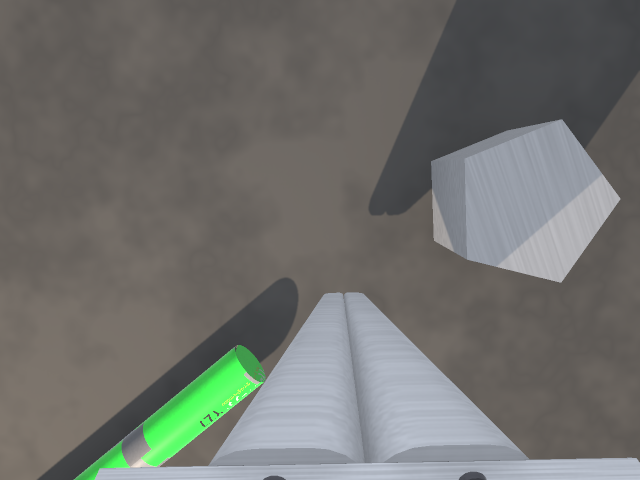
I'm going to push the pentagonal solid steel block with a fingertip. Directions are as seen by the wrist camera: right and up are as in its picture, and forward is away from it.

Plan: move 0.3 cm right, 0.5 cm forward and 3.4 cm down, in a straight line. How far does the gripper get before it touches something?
All the way
